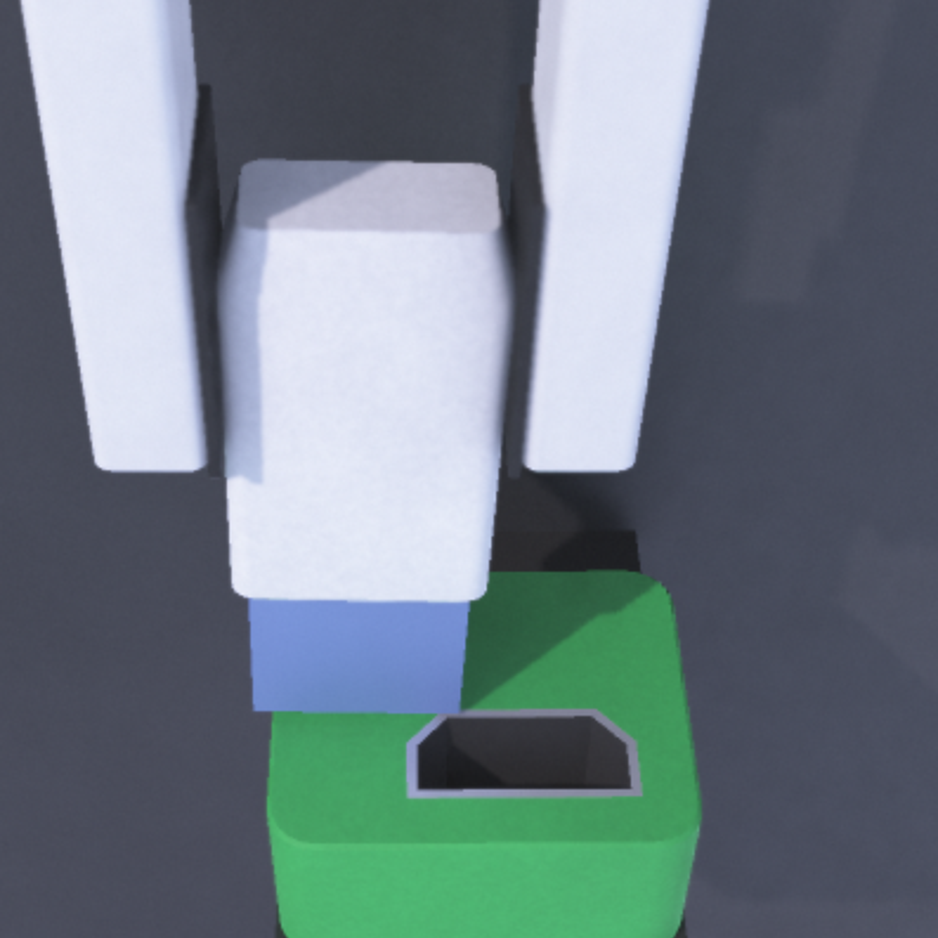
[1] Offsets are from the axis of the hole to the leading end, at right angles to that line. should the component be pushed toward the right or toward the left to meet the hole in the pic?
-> toward the right

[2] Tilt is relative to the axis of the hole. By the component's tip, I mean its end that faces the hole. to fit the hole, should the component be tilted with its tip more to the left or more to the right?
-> right

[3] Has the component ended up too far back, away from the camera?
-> Yes
